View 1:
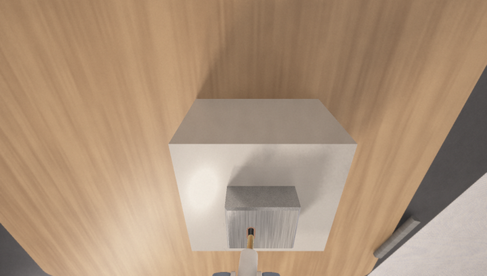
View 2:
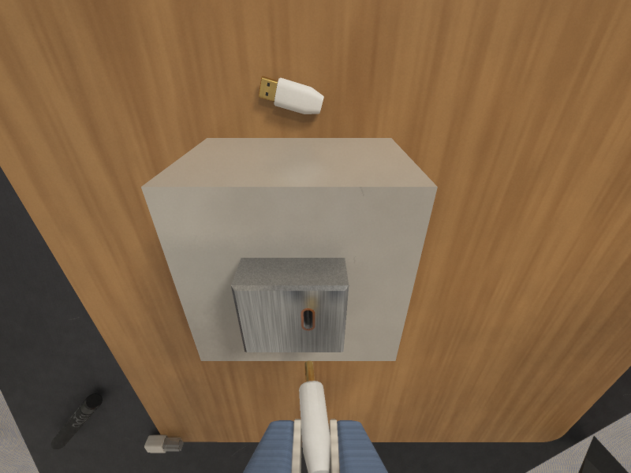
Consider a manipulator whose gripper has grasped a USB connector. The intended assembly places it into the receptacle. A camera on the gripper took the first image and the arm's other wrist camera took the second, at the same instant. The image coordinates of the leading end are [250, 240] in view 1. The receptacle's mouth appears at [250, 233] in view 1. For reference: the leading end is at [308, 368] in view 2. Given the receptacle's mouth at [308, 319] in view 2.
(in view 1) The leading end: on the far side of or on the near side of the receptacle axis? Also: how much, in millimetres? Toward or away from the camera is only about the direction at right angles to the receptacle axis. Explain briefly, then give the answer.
View 1: leading end at [250, 240], receptacle at [250, 233]
View 2: leading end at [308, 368], receptacle at [308, 319]
Let g be the gap along the axis, d the offset away from view 1's camera, and s the offset to the right in view 1
s ≈ -0.1 mm
In view 1 it looks 2.7 mm out along the axis: 0.82 g + 0.57 d = 2.7
In view 2 it looks 14.3 mm out along the axis: 0.75 g - 0.66 d + 0.04 s = 14.3
Solving: g = 10.3 mm, d = -10.0 mm
=> Near side, 10.0 mm

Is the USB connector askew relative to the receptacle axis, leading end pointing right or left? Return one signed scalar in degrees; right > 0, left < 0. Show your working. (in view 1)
Leading end at [250, 240]
10 mm back along its center line: [248, 263]
If it were straight, that would be at [251, 264]
The difference has a component of 2.9 px left
At about 2.57 px/mm, that's 2.9 / 2.57 = 1.1 mm
Its tail end leans asin(1.1 / 10) = 6° that way, so its leading end points right
=> 6
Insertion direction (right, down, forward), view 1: [0.00, -0.50, 0.86]
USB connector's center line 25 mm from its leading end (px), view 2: [318, 467]
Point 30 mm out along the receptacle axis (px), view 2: [305, 421]
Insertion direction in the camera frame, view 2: [0.00, -0.53, 0.85]
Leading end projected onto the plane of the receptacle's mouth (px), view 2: [309, 340]
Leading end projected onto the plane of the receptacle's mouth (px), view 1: [250, 220]
